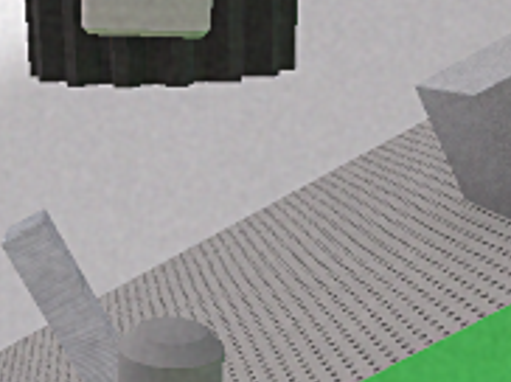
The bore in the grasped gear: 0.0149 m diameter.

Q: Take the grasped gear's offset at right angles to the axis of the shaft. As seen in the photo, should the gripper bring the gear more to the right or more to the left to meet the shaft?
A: It should bring it more to the right.
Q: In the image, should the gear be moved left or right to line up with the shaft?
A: Right
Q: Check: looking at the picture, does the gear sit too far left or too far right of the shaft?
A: Too far left
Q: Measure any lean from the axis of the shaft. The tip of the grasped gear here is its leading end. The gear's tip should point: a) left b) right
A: a
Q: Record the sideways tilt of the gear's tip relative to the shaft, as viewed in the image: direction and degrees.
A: Right, 4°
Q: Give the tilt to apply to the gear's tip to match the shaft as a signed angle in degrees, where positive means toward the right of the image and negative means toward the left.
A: -4°
